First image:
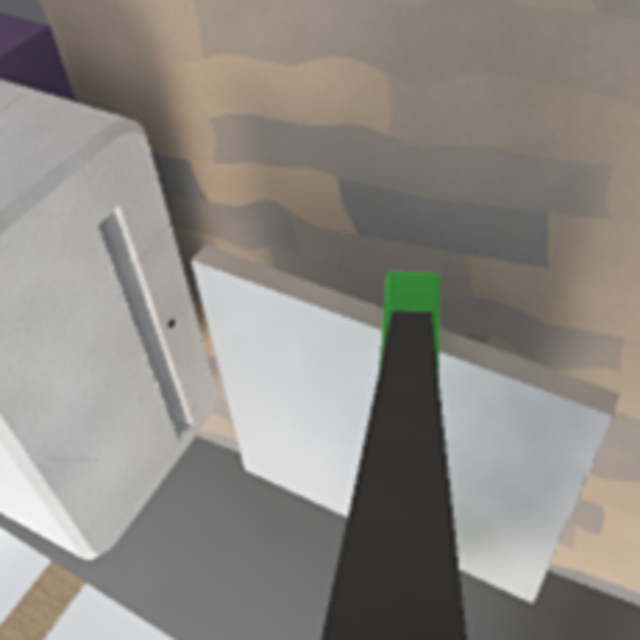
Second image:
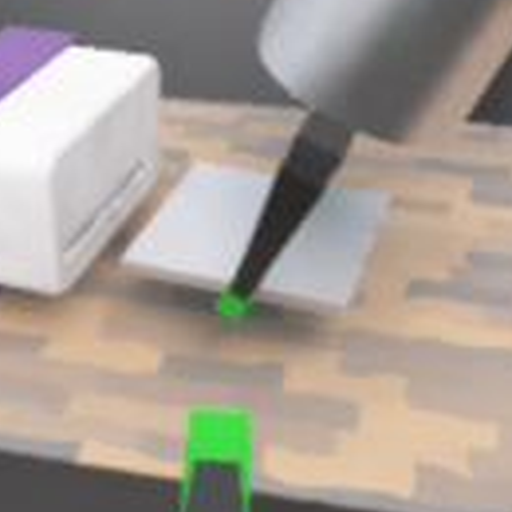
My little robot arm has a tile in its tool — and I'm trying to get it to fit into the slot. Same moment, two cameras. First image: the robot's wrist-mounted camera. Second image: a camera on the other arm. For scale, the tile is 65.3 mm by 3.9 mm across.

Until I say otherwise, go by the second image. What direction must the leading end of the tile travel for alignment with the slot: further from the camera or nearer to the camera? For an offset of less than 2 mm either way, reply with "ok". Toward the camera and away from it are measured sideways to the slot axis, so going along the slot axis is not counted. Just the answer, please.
ok

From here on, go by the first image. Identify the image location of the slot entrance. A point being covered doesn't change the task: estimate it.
(153, 342)

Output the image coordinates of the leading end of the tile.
(228, 374)

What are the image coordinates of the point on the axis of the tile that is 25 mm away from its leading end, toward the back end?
(345, 424)

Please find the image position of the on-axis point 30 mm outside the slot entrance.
(284, 397)

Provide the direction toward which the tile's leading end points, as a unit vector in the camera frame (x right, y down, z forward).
[-0.90, -0.31, 0.31]

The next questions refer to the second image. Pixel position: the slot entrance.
(110, 202)

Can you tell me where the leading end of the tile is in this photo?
(161, 211)

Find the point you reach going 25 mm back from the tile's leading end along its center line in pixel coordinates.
(236, 226)

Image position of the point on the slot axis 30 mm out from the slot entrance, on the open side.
(198, 218)

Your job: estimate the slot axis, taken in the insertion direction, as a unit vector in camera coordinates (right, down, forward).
[-0.93, -0.21, 0.31]

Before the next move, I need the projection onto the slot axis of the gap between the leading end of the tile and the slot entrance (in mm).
17.7

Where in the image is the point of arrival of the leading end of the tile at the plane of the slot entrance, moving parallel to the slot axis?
(109, 202)

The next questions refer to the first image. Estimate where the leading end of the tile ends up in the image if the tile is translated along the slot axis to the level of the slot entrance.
(153, 343)
